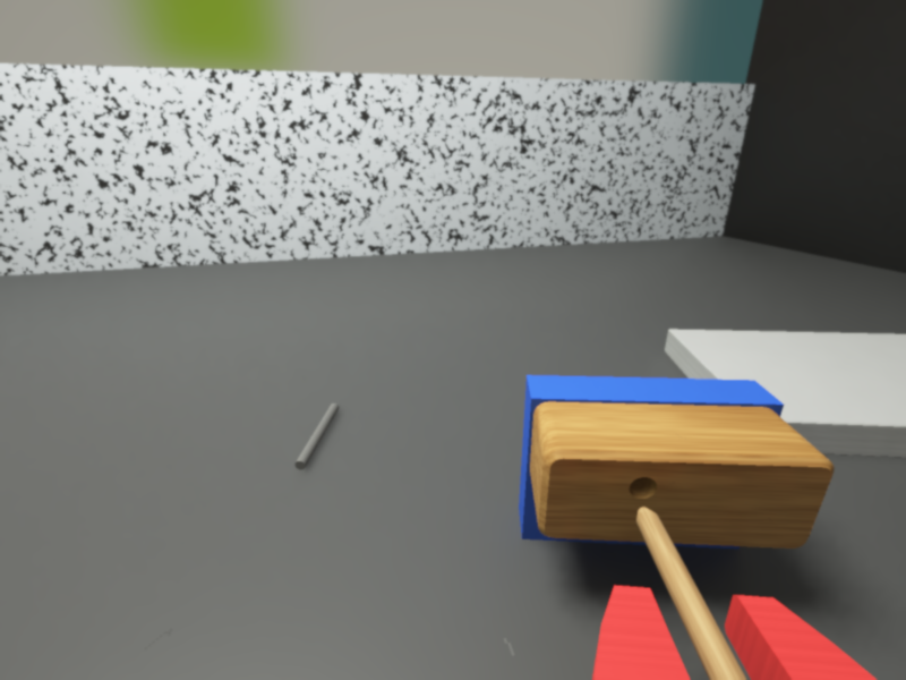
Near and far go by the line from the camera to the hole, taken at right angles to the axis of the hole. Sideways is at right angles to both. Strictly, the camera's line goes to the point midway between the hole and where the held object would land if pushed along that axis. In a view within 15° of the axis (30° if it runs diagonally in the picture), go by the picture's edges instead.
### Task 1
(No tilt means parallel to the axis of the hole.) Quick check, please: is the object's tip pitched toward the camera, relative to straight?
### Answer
No
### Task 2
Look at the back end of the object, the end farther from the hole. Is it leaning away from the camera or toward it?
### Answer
Toward it
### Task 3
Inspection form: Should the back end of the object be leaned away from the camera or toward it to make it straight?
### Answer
The back end should be leaned 4° away from the camera.
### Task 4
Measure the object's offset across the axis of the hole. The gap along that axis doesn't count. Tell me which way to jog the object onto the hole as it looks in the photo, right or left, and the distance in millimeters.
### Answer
Right, 3 millimeters
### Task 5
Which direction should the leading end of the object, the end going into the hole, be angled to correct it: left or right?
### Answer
right
